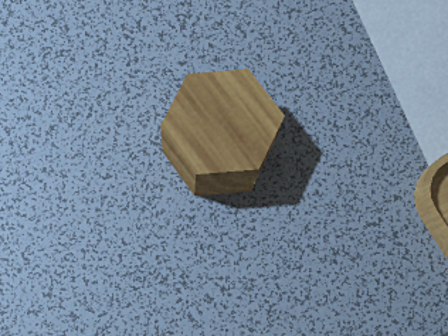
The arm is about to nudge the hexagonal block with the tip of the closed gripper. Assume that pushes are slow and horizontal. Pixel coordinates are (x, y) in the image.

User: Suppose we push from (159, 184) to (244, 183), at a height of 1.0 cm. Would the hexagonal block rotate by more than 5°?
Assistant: Yes
